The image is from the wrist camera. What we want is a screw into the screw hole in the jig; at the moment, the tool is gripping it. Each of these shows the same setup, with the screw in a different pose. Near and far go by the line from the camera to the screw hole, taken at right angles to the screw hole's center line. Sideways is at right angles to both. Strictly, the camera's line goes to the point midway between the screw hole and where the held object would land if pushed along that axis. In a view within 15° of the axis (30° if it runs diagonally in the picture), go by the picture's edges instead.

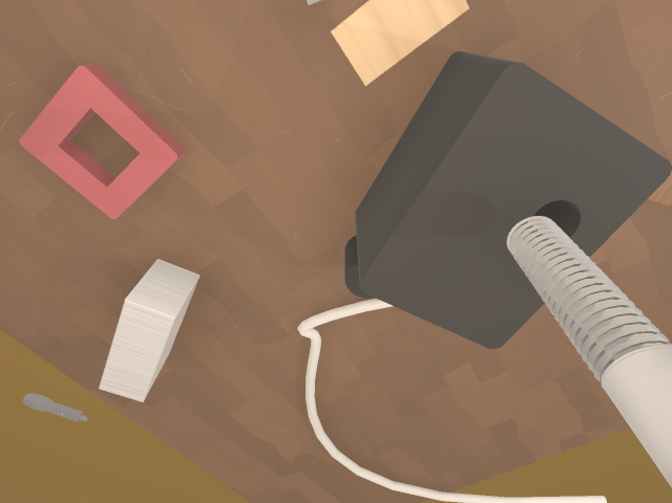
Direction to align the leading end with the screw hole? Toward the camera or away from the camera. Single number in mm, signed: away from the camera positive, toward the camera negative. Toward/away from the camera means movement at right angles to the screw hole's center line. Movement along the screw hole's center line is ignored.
10.6
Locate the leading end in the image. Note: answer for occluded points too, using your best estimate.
(530, 236)

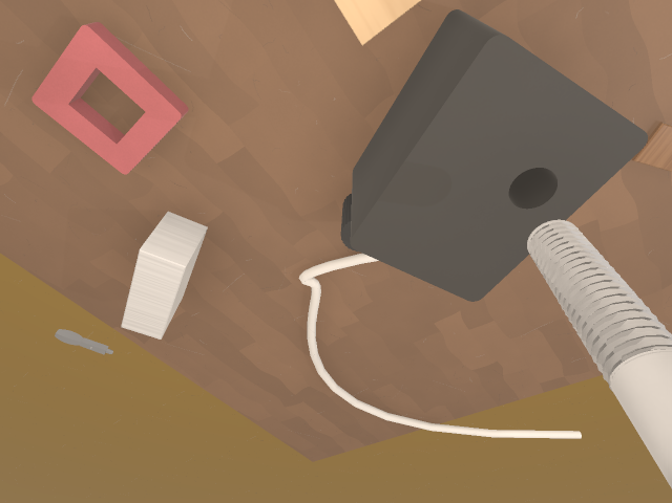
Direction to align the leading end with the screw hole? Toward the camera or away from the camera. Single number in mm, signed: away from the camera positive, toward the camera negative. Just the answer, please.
-1.7
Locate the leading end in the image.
(552, 240)
